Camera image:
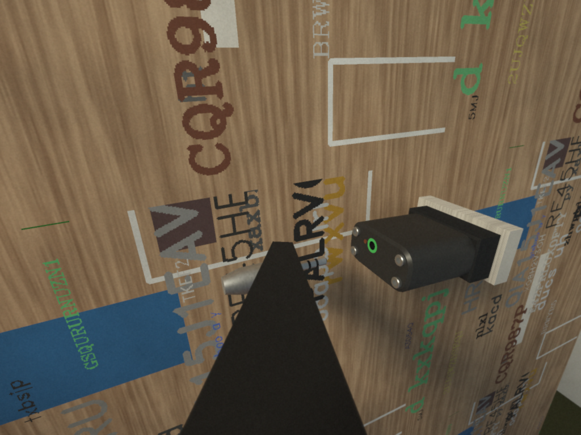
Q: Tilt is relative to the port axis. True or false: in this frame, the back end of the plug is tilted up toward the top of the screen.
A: False
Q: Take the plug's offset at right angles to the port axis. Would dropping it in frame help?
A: No
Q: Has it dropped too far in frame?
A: Yes
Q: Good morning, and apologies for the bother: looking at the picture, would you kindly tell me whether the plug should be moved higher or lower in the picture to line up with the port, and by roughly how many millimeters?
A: Higher, by 2 mm
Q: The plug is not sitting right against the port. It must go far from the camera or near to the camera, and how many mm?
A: Far from the camera, by 3 mm.
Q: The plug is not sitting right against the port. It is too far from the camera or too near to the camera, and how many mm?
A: Too near to the camera, by 3 mm.
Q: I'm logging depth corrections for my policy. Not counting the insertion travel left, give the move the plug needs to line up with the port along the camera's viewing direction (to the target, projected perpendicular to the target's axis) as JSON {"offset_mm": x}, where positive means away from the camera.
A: {"offset_mm": 3}
